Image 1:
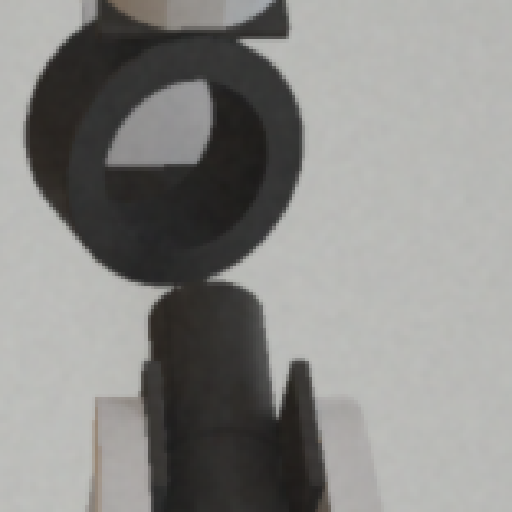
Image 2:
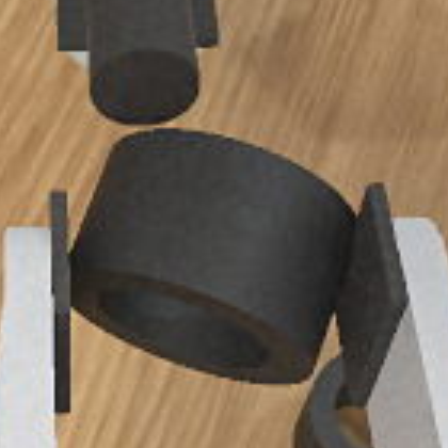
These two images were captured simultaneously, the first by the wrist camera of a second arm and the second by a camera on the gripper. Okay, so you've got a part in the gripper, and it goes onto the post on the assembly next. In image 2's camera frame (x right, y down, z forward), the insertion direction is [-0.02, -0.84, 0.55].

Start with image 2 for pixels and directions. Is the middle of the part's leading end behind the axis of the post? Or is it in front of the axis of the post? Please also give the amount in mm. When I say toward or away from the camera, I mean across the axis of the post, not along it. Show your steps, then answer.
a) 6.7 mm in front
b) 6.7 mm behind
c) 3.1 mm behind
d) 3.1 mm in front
Image 2: leading end at (232, 195), post at (145, 89)
Image 1: leading end at (187, 168), post at (204, 319)
Let g be the gap along the axis, d the offset away from image 2's camera, and s the offset to the right in image 2
s ≈ 8.6 mm
In image 2 it looks 12.7 mm out along the axis: 0.73 g + 0.69 d - 0.03 s = 12.7
In image 1 it looks -0.4 mm across the axis (right is positive): -0.95 d + 0.3 s = -0.4
Solving: g = 14.8 mm, d = 3.1 mm
So: c
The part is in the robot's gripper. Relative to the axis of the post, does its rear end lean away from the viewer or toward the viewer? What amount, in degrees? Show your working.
If it were straight, the part would be seen about 52° from end-on
It's seen about 67° from end-on
Its rear end leans 67 - 52 = 15° away from the viewer, so its leading end points toward the viewer
So: 15 deg away
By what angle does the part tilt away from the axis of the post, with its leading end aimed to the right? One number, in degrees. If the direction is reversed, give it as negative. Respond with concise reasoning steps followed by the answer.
Leading end at (232, 195)
10 mm back along its center line: (203, 274)
If it were straight, that would be at (242, 267)
The difference has a component of 39.0 px to the left
At about 9.25 px/mm, that's 39.0 / 9.25 = 4.2 mm
Its rear end leans asin(4.2 / 10) = 25° that way, so its leading end points to the right
So: 25
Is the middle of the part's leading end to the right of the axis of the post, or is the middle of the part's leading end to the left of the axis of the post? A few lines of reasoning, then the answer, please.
Leading end at (232, 195), post at (145, 89)
Gap along the axis ≈ 14.9 mm
Pushed straight on, it lands at (219, 97)
Its miss has a component of 73.0 px to the right
Scale that way ≈ 8.52 px/mm
Offset = 73.0 / 8.52 = 8.6 mm
So: Right
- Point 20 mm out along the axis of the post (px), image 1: (193, 195)
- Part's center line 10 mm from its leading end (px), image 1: (156, 142)
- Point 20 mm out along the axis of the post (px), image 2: (157, 223)
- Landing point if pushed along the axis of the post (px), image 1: (195, 264)
